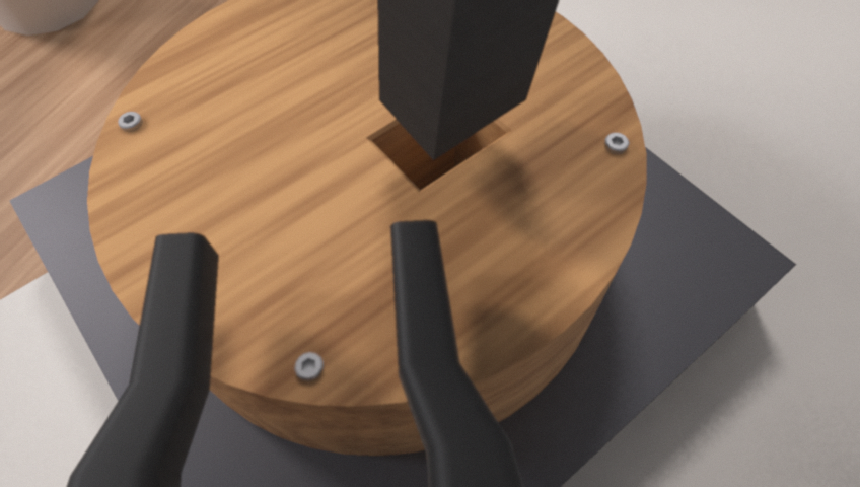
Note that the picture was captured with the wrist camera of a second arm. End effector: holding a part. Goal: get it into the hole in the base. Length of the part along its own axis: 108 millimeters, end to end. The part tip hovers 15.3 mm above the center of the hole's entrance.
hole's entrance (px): [439, 134]
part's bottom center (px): [453, 100]
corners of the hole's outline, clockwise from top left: [370, 138], [455, 85], [507, 130], [420, 188]
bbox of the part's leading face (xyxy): [378, 46, 526, 160]
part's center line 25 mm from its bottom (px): [465, 24]
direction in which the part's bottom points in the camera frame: [-0.07, 0.42, 0.91]
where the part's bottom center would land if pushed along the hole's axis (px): [452, 140]
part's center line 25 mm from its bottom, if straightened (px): [454, 16]
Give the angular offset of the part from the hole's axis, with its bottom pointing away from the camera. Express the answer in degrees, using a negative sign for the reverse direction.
+6
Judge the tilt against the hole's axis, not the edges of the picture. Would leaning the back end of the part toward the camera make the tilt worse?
Yes
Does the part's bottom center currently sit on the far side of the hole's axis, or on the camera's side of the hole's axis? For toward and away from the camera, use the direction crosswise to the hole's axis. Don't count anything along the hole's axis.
camera's side
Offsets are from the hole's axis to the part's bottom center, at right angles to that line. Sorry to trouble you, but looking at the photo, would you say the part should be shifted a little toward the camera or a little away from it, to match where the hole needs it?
away
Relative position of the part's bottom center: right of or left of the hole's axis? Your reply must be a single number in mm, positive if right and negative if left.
+3.7
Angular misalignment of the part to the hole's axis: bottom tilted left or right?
left
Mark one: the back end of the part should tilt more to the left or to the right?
left
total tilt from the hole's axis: 8°
